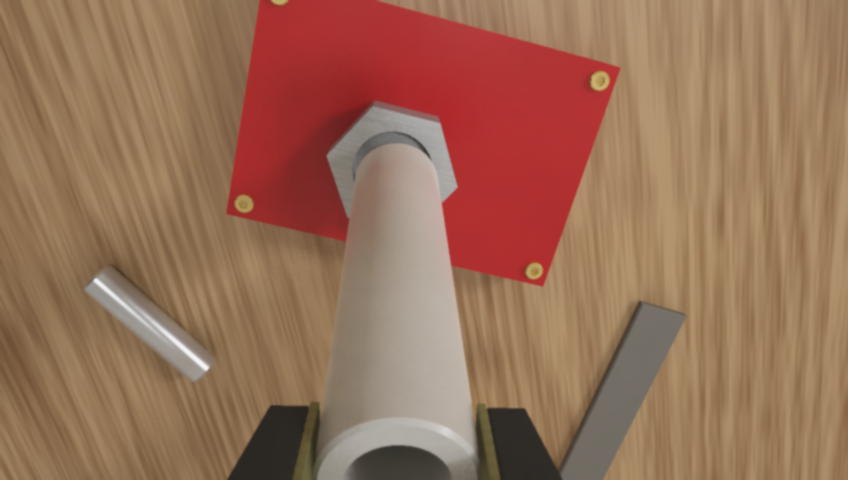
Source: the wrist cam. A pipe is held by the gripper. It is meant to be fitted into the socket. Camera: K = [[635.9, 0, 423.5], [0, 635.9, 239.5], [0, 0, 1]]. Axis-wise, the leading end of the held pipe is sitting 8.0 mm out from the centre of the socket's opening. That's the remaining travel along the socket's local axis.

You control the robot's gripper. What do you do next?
Tilt the pipe's tail end 7 degrees toward the top of the picture, pivoting on its tip. Move the pipe 1 mm left and 1 mm toward the top of the picture. Then slide it straight in.
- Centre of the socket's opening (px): (392,171)
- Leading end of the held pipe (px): (396,182)
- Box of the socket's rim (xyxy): [352, 131, 432, 209]
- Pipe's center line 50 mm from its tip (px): (396,267)
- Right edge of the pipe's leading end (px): (437,182)
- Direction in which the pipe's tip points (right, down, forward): [-0.04, -0.47, 0.88]
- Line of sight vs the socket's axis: 15 degrees
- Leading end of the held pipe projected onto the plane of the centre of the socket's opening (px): (396,175)
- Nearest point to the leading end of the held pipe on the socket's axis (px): (392,178)
